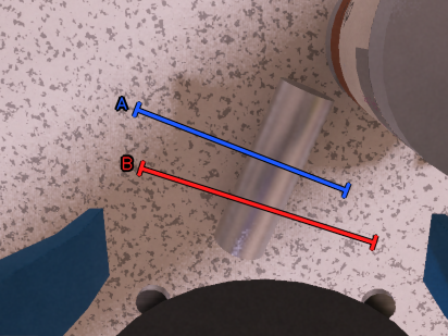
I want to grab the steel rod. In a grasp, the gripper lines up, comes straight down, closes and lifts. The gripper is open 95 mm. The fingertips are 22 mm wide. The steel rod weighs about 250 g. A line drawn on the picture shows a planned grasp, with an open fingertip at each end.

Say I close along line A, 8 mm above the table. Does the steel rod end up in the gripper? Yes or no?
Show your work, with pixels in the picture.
Open fingertips: [136, 109] and [346, 190]
Way in: clear.
The fingers overlap it by 16 mm from their tips.
Width at the pads: 22 mm
Once gripped, the pads press on it head-on.
Weight: about 250 g
Center of mass: [271, 169], 2 mm horizontally from the middle of where it's gripped
The pads can hold that.
Answer: Yes
